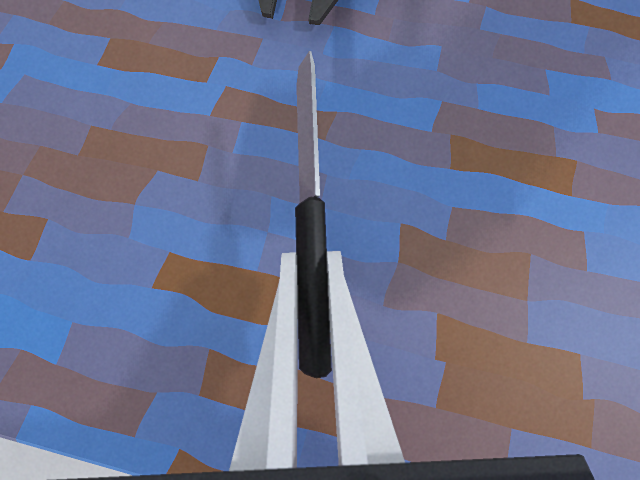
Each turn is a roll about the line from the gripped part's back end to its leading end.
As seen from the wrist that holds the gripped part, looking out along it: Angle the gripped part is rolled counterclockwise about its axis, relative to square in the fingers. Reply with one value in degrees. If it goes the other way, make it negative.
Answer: -28
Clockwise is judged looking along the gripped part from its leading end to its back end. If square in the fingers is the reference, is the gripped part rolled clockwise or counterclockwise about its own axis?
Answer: Counterclockwise
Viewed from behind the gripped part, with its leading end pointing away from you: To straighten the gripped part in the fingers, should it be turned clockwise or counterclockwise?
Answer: Counterclockwise
